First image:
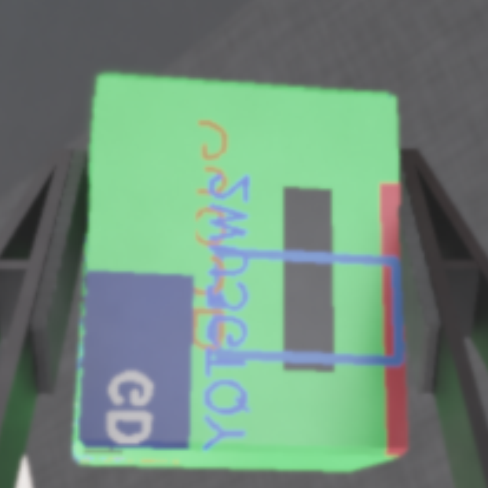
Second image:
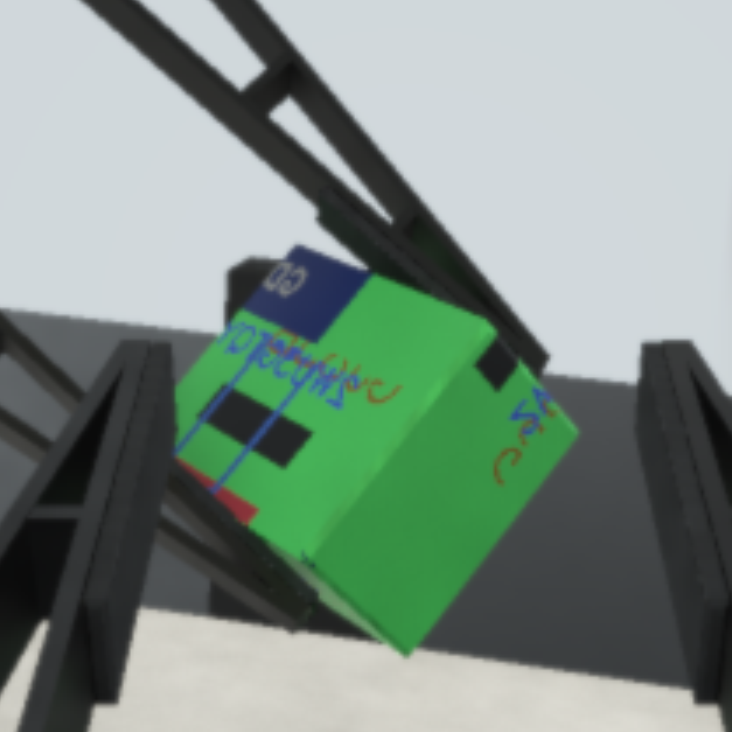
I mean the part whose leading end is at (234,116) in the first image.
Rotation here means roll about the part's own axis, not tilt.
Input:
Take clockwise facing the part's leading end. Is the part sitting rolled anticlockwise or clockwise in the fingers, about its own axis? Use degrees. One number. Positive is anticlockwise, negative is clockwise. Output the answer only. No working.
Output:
9
